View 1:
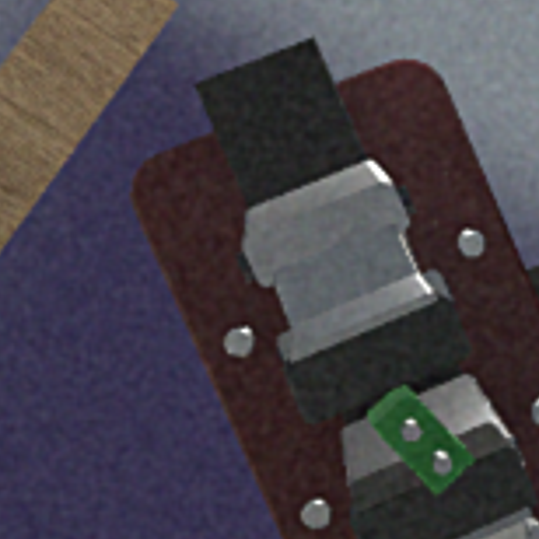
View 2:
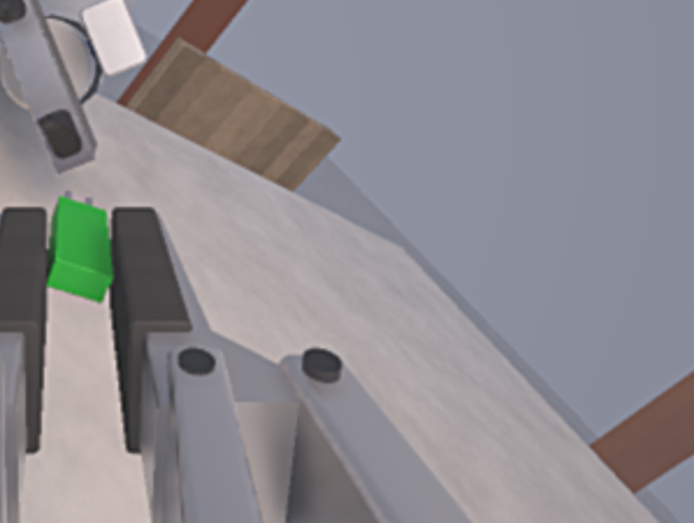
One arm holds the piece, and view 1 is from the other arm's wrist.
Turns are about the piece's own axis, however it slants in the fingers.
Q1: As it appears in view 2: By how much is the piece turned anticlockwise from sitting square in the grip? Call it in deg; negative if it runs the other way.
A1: -19

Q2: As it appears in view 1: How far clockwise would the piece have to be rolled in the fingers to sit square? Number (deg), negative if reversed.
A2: 19

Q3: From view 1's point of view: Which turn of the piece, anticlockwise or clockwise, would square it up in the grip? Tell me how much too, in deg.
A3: clockwise, 19 deg
